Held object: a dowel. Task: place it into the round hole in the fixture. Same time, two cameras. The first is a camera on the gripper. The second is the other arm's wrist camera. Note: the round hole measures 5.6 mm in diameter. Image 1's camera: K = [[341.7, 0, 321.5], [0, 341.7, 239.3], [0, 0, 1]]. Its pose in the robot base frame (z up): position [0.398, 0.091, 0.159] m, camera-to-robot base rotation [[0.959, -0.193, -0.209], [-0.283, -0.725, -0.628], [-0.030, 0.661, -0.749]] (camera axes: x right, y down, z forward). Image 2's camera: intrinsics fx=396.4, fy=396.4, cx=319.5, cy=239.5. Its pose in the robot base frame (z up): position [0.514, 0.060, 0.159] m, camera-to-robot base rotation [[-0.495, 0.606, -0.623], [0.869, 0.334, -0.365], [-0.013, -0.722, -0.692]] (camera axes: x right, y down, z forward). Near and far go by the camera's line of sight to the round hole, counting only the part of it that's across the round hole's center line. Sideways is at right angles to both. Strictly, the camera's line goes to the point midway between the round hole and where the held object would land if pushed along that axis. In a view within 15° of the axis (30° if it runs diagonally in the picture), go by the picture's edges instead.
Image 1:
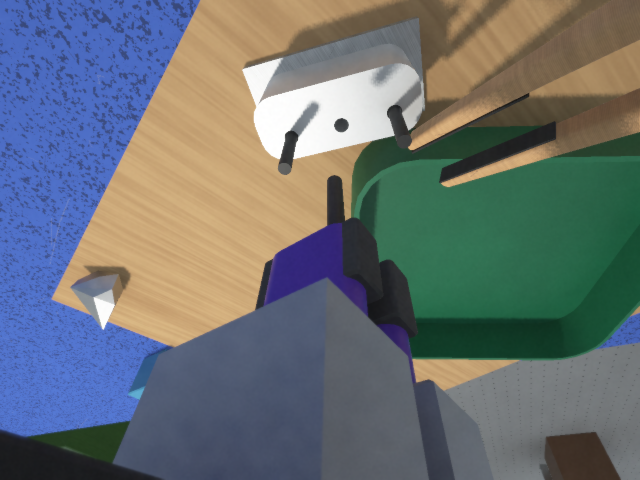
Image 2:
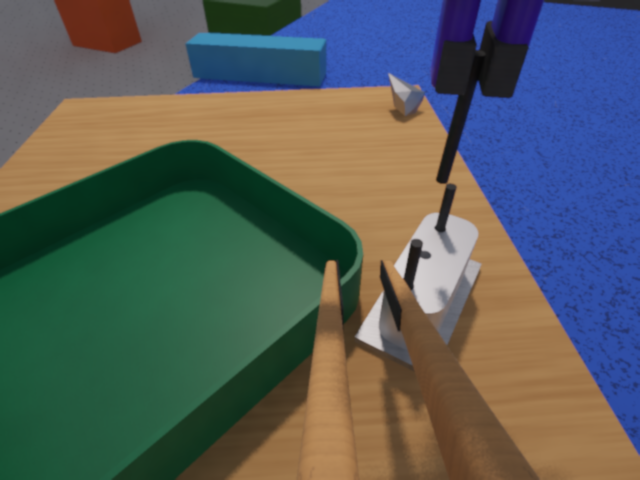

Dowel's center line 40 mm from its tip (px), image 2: [471, 76]

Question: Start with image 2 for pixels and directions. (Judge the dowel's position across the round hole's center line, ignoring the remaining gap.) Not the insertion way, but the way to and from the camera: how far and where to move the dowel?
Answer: 3.1 mm closer to the camera

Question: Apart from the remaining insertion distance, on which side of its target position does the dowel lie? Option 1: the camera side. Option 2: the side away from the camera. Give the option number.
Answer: 2

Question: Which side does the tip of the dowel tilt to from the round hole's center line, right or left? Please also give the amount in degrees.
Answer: Left, 1.7°
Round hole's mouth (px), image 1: [341, 125]
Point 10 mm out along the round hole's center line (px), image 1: [341, 136]
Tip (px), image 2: [441, 180]
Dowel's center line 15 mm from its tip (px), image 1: [335, 209]
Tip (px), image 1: [334, 182]
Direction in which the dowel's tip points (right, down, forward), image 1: [0.01, -0.63, 0.78]
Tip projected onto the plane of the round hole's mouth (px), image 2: [425, 249]
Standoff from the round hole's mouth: 37.5 mm
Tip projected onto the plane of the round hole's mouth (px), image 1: [334, 129]
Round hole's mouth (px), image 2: [425, 254]

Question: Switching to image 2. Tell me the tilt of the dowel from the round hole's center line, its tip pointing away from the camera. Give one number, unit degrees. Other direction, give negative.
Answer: 2.2

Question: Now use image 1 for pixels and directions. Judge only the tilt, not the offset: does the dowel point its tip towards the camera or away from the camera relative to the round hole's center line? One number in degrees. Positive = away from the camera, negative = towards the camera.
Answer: 2.4

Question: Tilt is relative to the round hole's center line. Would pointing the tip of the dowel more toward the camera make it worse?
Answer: No

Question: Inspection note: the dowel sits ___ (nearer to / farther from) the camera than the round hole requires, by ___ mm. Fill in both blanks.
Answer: Farther from, 1.7 mm

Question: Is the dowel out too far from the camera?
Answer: Yes
